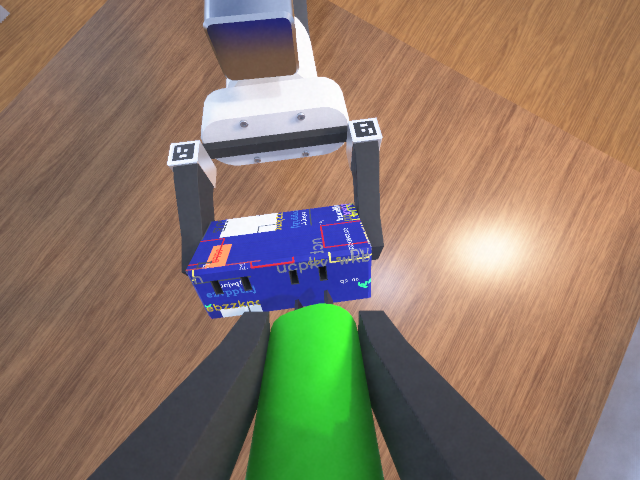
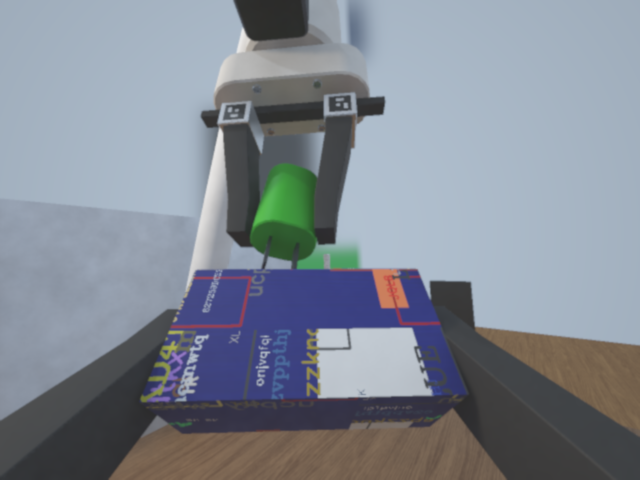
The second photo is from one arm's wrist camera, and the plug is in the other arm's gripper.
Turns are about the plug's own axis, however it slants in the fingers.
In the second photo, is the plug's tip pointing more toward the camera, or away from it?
toward
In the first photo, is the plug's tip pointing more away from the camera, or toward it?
away
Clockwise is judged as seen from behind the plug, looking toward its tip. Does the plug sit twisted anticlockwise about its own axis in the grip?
yes
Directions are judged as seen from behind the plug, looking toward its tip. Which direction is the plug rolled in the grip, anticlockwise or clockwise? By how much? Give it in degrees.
23° anticlockwise
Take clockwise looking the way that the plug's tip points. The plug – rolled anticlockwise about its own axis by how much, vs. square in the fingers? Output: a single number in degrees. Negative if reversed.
23
